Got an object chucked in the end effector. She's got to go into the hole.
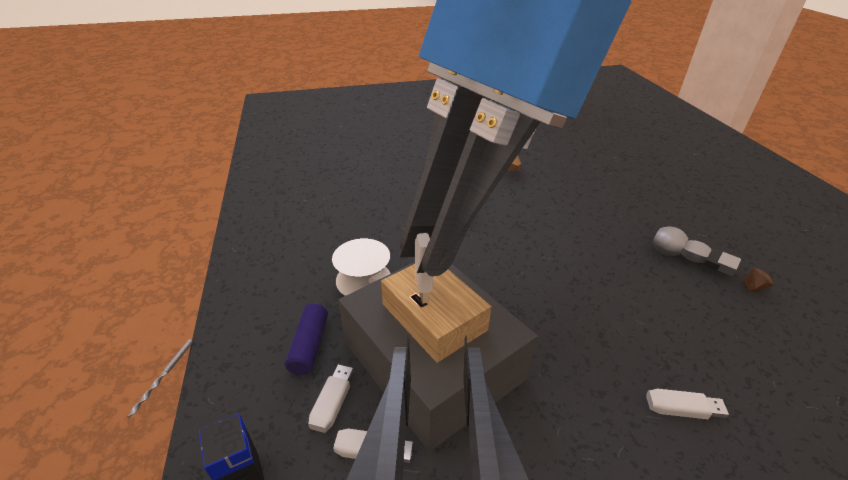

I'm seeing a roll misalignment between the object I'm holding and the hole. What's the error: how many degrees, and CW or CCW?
26° CW
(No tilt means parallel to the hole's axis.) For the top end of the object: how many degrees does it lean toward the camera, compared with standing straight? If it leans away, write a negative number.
+2°
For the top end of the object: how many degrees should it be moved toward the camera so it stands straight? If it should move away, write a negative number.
-2°
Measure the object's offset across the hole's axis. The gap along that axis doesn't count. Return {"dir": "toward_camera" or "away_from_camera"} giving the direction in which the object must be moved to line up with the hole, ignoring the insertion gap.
{"dir": "toward_camera"}
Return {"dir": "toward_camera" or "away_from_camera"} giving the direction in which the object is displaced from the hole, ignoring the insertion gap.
{"dir": "away_from_camera"}
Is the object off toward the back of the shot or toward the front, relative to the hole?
Toward the back
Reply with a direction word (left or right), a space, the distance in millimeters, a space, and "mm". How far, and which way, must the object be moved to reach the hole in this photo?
left 3.5 mm
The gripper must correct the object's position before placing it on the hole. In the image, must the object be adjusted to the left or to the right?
To the left
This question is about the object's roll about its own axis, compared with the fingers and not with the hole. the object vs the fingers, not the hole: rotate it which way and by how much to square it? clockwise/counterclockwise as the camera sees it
counterclockwise, 26°
